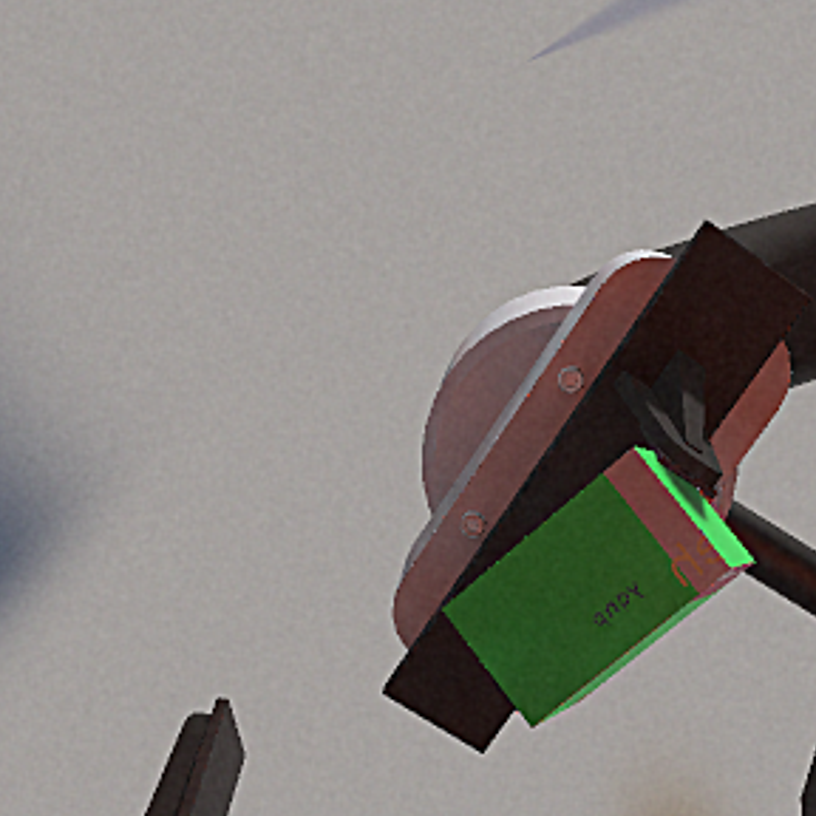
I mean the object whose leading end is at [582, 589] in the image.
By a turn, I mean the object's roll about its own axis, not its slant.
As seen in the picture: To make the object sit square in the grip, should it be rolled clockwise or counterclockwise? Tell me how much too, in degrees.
Counterclockwise, 14.4 degrees
